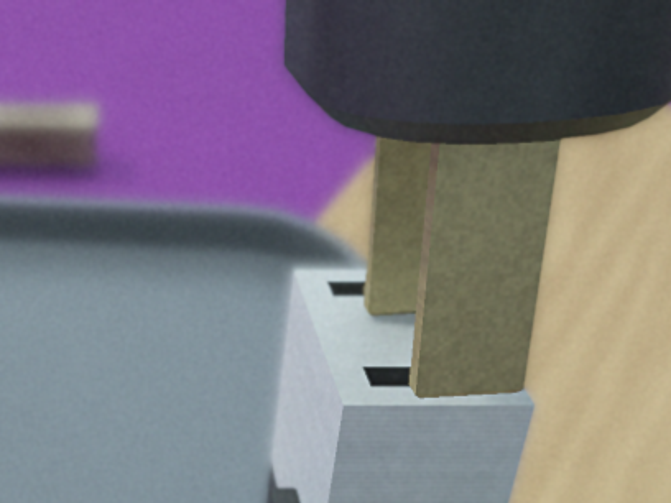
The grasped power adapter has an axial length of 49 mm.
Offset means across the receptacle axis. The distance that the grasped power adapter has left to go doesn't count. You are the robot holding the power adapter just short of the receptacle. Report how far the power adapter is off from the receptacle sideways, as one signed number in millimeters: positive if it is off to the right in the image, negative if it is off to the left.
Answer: +2.4 mm

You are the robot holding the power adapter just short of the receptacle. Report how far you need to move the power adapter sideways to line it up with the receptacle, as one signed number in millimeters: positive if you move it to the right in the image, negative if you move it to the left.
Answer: -2.4 mm

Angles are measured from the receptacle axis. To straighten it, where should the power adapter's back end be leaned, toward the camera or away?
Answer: It should be leaned toward the camera.

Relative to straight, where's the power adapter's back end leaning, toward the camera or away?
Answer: It's leaning away from the camera.

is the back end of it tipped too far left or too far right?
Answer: left

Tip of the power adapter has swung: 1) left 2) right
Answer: 2

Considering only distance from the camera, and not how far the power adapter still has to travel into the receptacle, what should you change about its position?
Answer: Move it farther from the camera
